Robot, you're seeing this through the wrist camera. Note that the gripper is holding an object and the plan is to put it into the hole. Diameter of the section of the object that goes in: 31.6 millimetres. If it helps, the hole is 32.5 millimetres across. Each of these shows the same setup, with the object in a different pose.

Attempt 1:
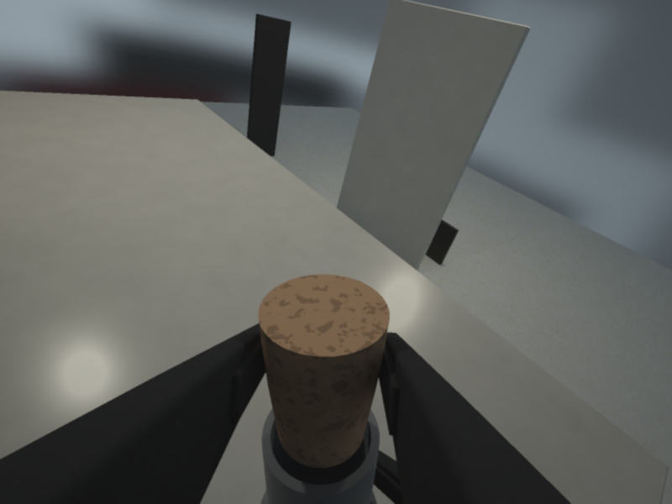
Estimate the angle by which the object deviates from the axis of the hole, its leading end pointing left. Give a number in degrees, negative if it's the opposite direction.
0
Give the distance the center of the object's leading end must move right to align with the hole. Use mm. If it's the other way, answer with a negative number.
0
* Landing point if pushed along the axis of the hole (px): [321, 431]
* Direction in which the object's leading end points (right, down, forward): [-0.04, 0.89, 0.46]

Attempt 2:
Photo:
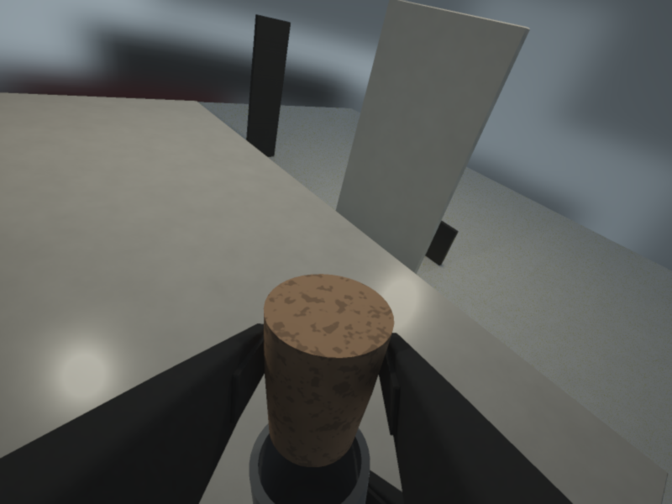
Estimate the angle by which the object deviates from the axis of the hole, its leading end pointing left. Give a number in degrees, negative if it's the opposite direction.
5
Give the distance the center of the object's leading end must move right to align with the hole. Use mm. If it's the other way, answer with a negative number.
-1
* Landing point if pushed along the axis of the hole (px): [312, 439]
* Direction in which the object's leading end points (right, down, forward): [-0.13, 0.88, 0.46]

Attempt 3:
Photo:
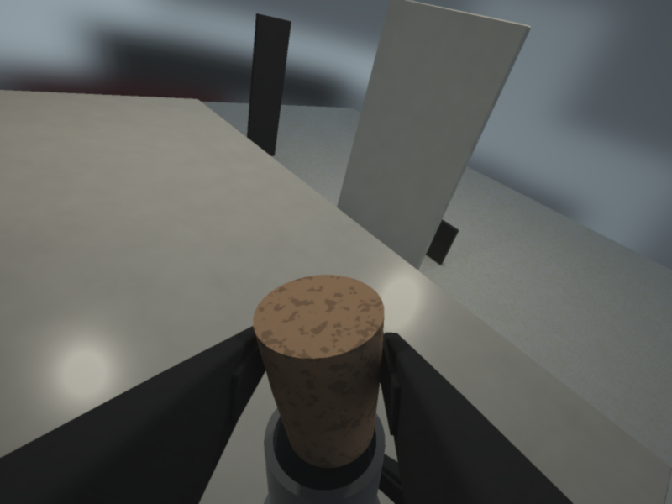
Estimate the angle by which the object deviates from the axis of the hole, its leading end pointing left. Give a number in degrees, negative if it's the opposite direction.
-6
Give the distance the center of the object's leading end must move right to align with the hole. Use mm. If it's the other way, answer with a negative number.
-2
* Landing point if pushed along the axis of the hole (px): [330, 426]
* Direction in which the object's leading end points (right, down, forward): [0.06, 0.88, 0.47]

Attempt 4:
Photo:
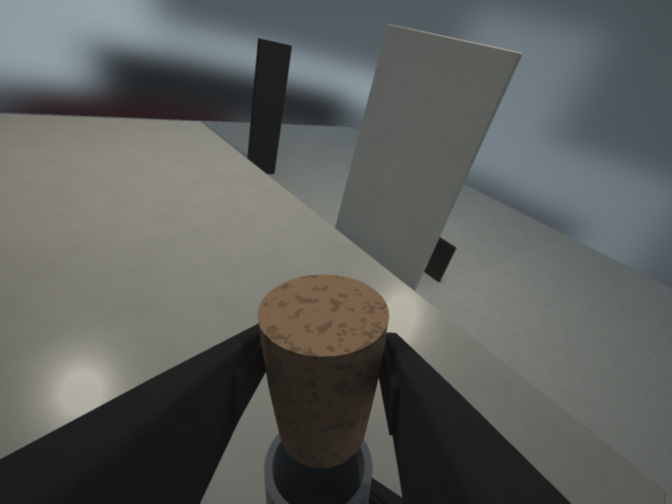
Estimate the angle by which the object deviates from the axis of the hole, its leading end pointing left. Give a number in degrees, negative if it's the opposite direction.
-1
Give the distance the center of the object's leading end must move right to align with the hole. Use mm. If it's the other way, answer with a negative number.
-1
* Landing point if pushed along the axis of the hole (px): [321, 468]
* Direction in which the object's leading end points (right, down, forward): [-0.03, 0.89, 0.46]

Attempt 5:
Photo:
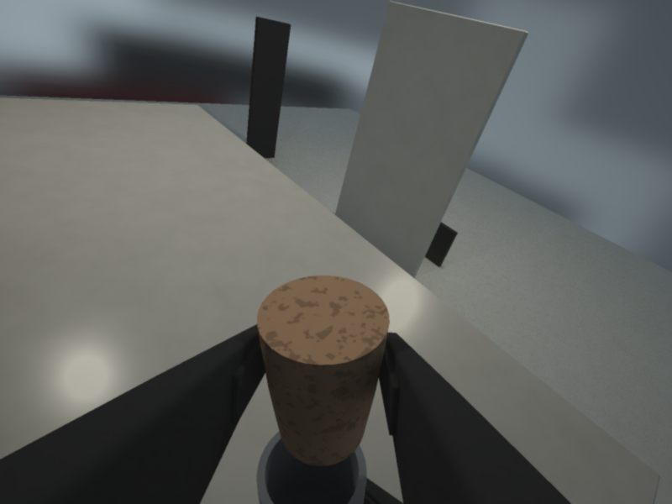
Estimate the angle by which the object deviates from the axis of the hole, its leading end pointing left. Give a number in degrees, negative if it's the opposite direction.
-1
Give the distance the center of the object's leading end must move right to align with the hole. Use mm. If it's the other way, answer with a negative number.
-3
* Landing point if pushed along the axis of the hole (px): [321, 462]
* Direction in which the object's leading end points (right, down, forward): [-0.03, 0.86, 0.50]

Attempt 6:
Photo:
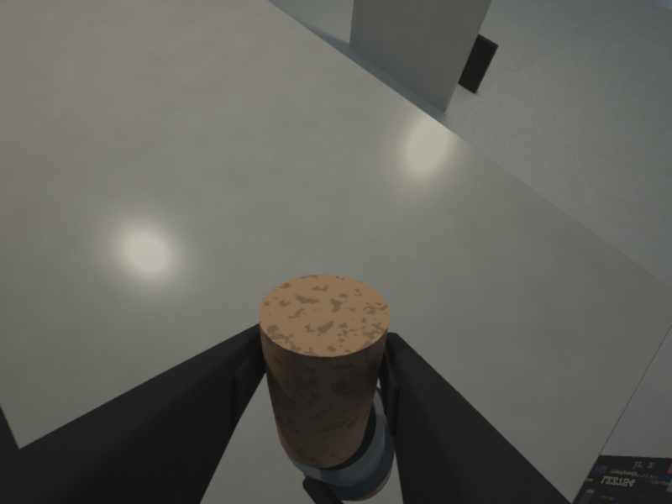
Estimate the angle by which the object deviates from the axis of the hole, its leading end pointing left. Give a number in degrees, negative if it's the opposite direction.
8
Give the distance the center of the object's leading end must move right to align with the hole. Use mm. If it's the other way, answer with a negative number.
1
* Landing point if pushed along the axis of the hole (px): [327, 430]
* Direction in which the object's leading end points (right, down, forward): [-0.04, 0.89, 0.46]

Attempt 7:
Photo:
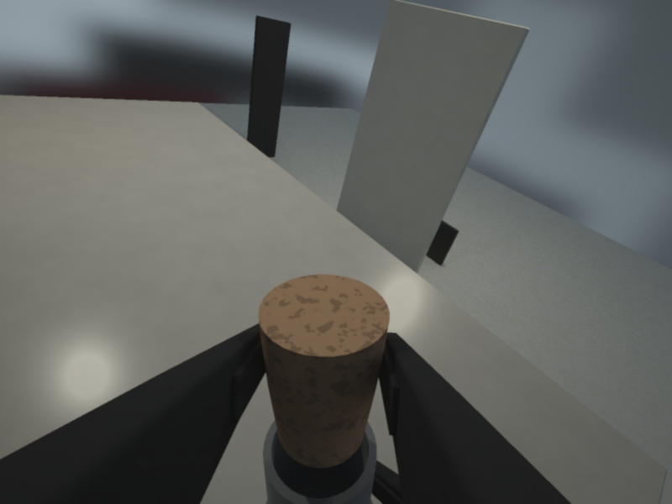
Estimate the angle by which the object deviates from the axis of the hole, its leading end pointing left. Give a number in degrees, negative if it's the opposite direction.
0
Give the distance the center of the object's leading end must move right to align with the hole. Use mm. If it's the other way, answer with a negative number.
0
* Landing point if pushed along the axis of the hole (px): [320, 445]
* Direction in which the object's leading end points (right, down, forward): [-0.04, 0.89, 0.46]

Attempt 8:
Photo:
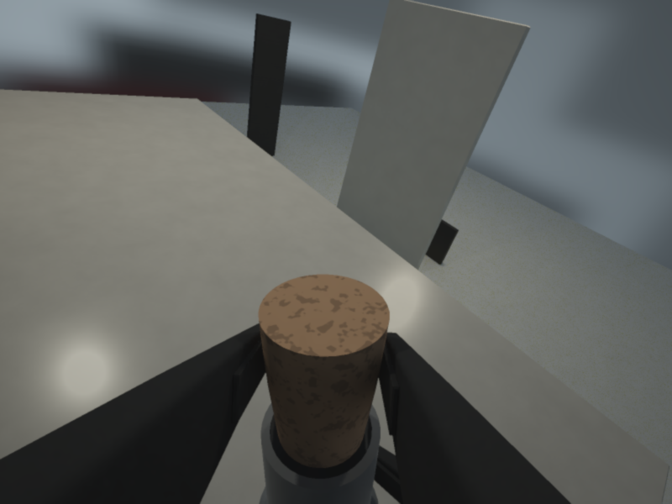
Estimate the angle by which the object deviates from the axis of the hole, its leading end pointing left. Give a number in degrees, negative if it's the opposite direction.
0
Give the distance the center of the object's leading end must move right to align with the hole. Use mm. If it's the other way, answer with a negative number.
0
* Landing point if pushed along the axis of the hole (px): [321, 424]
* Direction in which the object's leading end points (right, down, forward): [-0.04, 0.89, 0.46]
